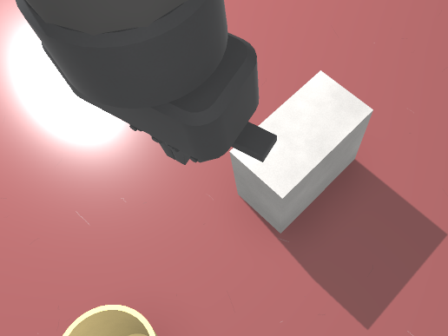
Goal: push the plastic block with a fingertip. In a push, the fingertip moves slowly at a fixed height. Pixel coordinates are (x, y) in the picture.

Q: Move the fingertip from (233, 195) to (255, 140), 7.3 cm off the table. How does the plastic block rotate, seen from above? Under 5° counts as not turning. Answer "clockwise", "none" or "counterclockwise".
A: clockwise

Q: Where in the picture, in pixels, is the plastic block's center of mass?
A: (299, 155)

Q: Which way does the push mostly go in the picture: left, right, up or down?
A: up
